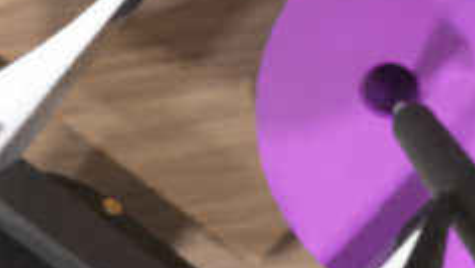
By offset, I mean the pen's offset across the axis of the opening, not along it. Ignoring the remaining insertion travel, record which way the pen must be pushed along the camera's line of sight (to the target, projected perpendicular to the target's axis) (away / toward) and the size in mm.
Toward, 2.1 mm

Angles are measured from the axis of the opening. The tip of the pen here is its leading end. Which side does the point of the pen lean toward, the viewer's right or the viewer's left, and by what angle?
The viewer's left, 16°

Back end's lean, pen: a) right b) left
a

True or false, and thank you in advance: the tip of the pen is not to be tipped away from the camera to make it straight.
True

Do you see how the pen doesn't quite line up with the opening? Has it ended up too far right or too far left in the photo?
It's ended up too far right.
